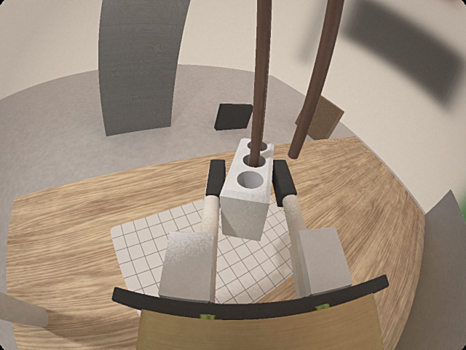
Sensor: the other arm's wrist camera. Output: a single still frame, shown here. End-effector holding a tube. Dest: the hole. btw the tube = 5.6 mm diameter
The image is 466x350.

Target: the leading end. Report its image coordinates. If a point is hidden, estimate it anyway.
(292, 155)

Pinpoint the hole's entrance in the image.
(250, 179)

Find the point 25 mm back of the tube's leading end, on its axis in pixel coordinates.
(308, 112)

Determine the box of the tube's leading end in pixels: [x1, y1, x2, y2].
[287, 151, 298, 159]

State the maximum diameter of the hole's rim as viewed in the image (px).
27

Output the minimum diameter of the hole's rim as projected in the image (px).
18

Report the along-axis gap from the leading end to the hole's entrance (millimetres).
10.2

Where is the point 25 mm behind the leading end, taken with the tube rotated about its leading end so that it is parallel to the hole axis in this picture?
(302, 108)

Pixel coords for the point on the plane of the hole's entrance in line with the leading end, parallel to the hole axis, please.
(289, 171)

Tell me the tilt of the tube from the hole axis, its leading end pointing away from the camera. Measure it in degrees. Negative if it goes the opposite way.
8

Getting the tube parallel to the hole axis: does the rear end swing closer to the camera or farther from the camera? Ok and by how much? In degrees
8° farther

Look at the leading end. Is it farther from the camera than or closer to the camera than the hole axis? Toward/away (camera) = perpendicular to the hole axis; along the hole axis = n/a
farther
